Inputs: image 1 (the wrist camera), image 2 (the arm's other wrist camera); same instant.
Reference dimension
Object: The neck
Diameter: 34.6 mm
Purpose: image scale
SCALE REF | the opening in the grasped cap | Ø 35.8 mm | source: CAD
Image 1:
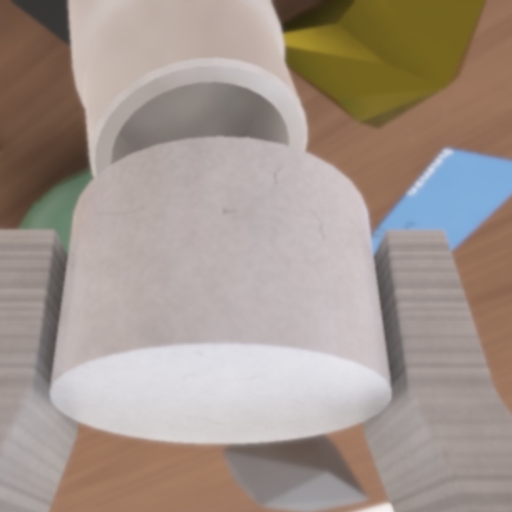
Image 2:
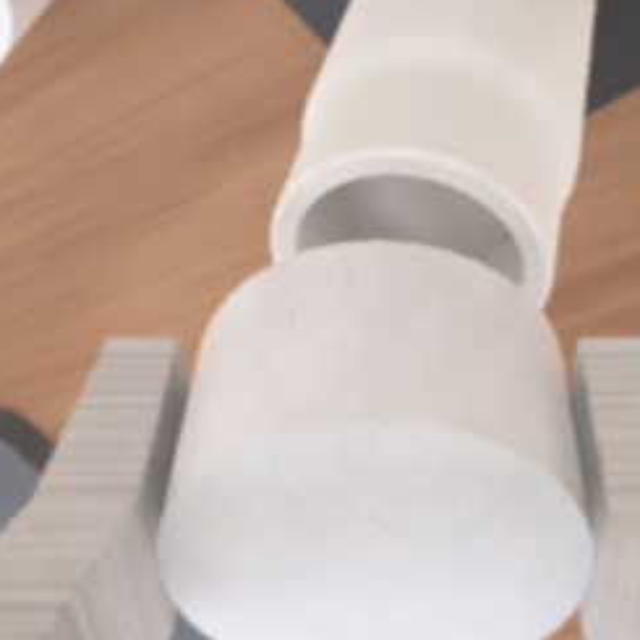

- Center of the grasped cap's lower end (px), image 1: (220, 239)
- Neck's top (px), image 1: (201, 161)
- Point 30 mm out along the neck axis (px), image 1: (238, 321)
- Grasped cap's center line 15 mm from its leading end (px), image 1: (220, 337)
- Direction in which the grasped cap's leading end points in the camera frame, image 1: [0.00, -0.91, 0.42]
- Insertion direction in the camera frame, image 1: [-0.18, -0.85, 0.50]
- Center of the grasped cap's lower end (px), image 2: (381, 384)
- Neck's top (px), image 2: (408, 266)
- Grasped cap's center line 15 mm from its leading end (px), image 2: (378, 491)
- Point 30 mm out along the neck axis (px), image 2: (355, 469)
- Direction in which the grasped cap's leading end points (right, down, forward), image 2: [0.00, -0.64, 0.77]
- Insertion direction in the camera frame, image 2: [0.18, -0.70, 0.69]
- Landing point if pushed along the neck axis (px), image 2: (409, 277)
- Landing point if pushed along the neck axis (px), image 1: (201, 153)

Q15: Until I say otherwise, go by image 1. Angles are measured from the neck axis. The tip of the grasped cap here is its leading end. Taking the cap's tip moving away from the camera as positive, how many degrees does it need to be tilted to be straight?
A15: 4.1°

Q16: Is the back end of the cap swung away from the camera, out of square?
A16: Yes

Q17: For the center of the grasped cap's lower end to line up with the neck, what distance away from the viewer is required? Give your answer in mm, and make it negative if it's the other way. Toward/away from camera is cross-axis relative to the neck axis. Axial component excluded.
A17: 2

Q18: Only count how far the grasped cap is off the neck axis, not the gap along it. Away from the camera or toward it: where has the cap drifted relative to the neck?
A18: Toward it

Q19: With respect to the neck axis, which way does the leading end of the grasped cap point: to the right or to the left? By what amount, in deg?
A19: Right, 10.9 deg

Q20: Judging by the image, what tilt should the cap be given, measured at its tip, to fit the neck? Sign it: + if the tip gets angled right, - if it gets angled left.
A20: -10.9°
